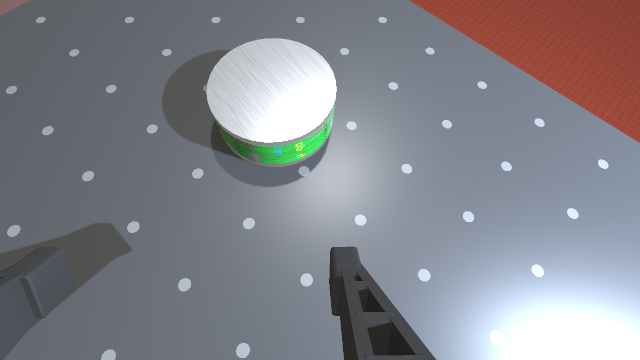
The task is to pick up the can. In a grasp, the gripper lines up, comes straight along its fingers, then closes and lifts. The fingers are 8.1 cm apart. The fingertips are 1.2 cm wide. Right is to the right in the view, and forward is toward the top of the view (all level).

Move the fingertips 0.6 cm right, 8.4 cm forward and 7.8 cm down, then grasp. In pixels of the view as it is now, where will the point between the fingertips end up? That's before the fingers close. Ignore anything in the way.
(266, 150)

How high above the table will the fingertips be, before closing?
2.2 cm

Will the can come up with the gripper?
No.

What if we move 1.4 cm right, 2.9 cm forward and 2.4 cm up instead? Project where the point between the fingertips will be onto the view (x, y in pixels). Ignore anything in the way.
(241, 152)

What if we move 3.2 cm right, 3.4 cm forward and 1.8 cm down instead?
(304, 190)

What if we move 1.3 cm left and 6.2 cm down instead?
(213, 283)
